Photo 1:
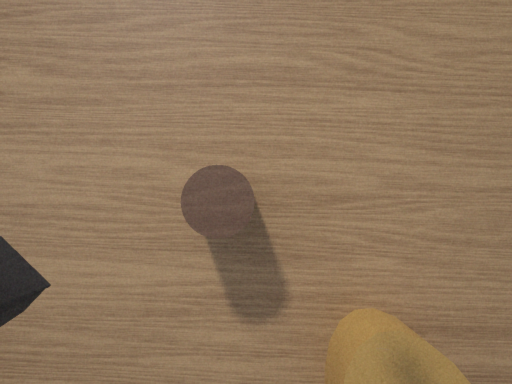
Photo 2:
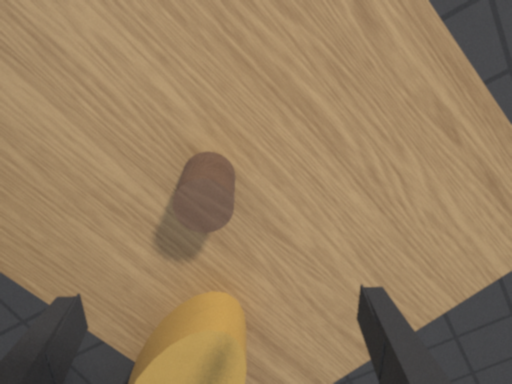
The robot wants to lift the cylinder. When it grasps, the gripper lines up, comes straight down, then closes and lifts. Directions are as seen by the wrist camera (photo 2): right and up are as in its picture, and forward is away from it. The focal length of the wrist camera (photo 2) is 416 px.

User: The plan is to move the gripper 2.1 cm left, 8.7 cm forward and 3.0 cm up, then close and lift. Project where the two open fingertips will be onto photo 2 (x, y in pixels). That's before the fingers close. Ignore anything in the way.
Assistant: (111, 209) and (280, 205)

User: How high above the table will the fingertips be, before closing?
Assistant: 4.8 cm

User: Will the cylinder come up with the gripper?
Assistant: No

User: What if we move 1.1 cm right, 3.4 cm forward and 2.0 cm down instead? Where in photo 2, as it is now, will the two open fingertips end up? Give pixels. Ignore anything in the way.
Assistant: (145, 336) and (365, 328)

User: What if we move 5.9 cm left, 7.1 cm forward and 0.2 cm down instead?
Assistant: (26, 274) and (208, 269)

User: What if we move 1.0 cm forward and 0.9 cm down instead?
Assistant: (96, 328) and (351, 320)
